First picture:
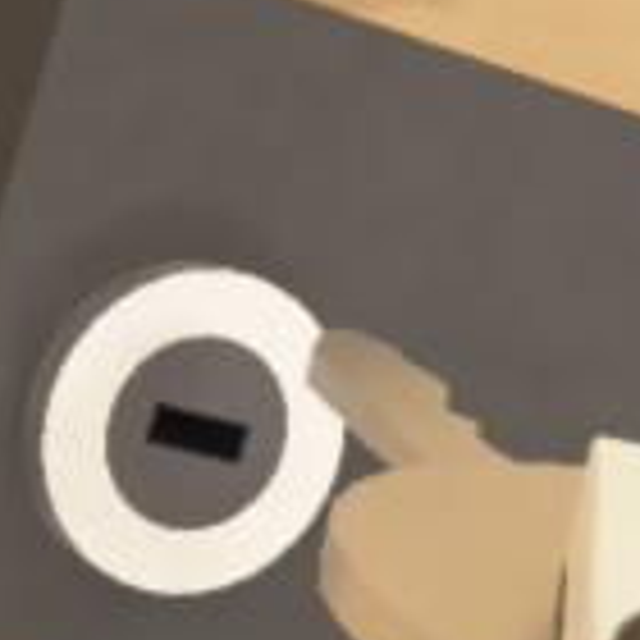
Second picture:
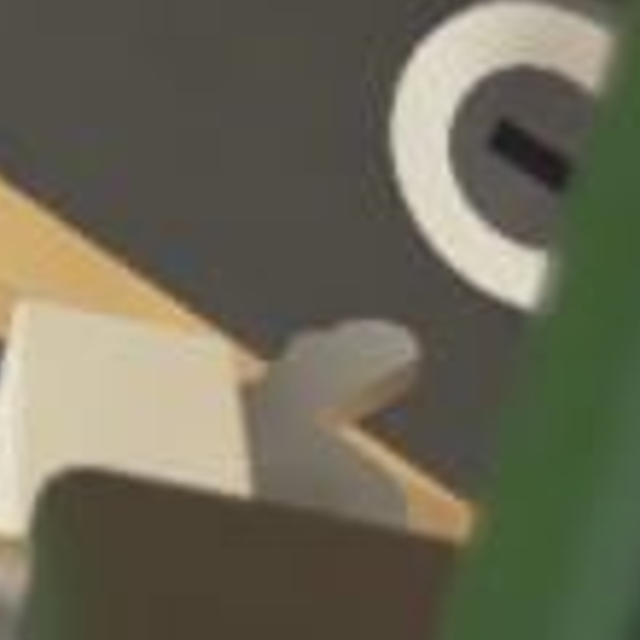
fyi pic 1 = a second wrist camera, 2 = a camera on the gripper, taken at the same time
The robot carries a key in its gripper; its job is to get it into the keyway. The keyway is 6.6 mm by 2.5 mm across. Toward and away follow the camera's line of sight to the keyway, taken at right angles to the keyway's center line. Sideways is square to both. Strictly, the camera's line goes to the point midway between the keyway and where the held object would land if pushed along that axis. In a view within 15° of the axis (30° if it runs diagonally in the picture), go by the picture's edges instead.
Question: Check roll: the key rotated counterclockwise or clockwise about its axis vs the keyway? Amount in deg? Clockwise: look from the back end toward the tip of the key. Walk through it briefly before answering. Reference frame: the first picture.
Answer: Across its tip, its midline runs from x=332, y=362 to x=339, y=328
Matched to the keyway, that would run from x=328, y=362 to x=342, y=328
So it's rolled about 13° counterclockwise
Final answer: 13 deg counterclockwise

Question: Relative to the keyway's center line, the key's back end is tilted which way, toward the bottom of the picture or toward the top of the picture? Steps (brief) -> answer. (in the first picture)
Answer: Tip at x=335, y=345
20 mm back along its center line: x=491, y=493
If it were straight, that would be at x=513, y=424
The difference has a component of 71.4 px toward the bottom of the picture
At about 18.95 px/mm, that's 71.4 / 18.95 = 3.8 mm
Its back end leans asin(3.8 / 20) = 11° that way, so its tip points toward the top of the picture
Final answer: Down

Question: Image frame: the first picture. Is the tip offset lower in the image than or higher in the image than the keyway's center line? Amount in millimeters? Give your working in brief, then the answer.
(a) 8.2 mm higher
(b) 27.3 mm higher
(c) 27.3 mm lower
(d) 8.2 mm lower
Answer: Tip at x=335, y=345, keyway at x=197, y=433
Gap along the axis ≈ 12.7 mm
Pushed straight in, it lands at x=236, y=301
Its miss has a component of 135.8 px toward the top of the picture
Scale that way ≈ 16.63 px/mm
Offset = 135.8 / 16.63 = 8.2 mm
Final answer: a
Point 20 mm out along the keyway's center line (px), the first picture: x=354, y=515
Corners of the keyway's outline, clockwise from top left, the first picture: x=156, y=401, x=250, y=425, x=238, y=465, x=144, y=441
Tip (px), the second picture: x=390, y=341
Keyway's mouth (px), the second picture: x=537, y=159
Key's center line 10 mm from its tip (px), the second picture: x=320, y=379
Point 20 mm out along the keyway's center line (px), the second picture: x=381, y=279
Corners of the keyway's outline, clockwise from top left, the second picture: x=501, y=114, x=589, y=172, x=573, y=204, x=485, y=146
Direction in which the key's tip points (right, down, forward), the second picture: [0.48, -0.24, 0.84]
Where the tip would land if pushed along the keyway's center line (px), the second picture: x=487, y=264

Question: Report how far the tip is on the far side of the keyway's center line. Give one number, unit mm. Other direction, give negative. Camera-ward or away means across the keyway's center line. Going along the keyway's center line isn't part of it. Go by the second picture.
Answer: 7.7

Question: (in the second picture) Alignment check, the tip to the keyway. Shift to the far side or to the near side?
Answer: Near side

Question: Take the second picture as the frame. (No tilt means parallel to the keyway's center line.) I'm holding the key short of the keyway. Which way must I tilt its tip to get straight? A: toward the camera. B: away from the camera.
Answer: A
